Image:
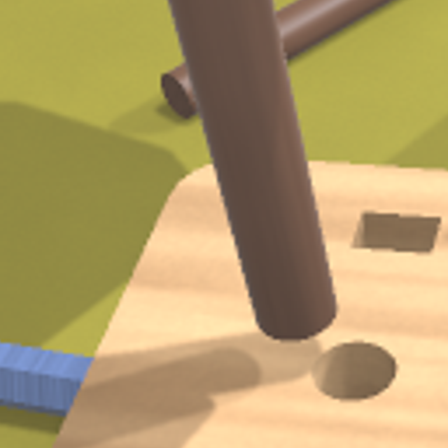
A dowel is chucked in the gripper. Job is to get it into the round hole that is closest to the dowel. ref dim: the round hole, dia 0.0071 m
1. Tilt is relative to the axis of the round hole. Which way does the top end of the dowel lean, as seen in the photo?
Left
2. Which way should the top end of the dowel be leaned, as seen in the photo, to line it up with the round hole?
Right
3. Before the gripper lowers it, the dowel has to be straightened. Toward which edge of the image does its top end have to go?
Right
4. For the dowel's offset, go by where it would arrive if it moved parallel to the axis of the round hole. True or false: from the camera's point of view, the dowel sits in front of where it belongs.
False
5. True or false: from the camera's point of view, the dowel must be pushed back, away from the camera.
False
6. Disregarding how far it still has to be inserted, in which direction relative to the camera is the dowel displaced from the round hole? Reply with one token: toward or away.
away
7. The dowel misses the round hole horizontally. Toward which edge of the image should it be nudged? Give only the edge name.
right
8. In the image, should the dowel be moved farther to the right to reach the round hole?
Yes
